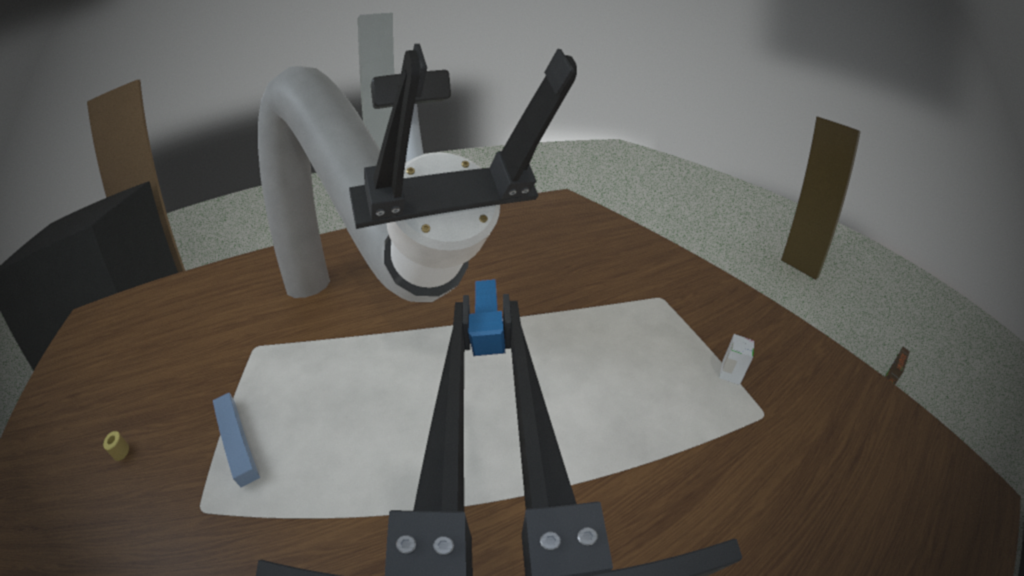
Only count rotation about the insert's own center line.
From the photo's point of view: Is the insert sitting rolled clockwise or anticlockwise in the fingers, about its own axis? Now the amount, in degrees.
anticlockwise, 5°
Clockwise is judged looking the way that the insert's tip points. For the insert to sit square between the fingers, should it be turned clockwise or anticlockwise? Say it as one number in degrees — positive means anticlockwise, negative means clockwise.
-5
